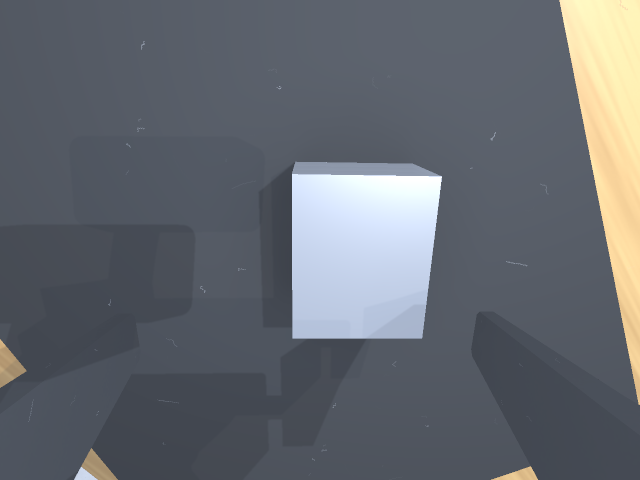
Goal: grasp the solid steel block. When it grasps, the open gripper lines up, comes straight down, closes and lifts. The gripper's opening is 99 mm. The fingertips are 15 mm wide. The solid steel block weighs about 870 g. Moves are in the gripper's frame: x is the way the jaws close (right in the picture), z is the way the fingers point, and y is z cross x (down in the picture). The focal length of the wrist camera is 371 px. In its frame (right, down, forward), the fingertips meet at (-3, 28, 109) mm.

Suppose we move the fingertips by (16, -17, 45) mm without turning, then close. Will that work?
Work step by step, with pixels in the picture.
Open fingertips: (223, 232) and (472, 233)
Their height above the table: 18 mm
Way in: clear.
The fingers overlap it by 18 mm from their tips.
Width at the pads: 49 mm
Once gripped, the pads press on it head-on.
Weight: about 870 g
Center of mass: (356, 246), 6 mm horizontally from the middle of where it's gripped
The pads can hold that.
Answer: Yes.
